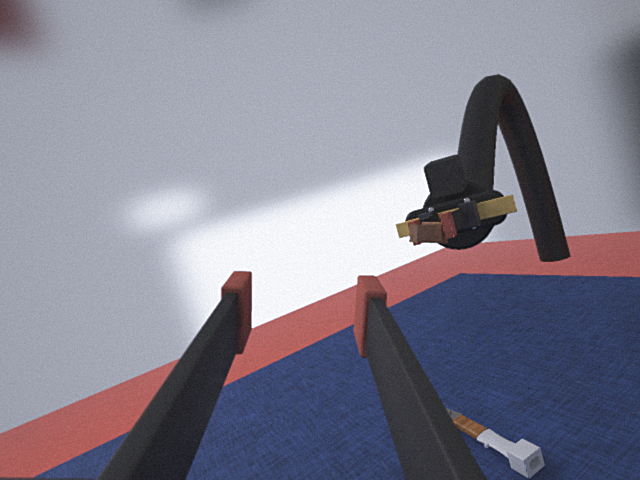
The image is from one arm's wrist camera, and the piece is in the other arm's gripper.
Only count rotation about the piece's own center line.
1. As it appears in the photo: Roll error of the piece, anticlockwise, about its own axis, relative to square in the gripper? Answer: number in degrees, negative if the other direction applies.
-15
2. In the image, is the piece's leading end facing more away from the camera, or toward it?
Toward
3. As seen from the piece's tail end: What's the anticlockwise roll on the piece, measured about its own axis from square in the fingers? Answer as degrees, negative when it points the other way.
15
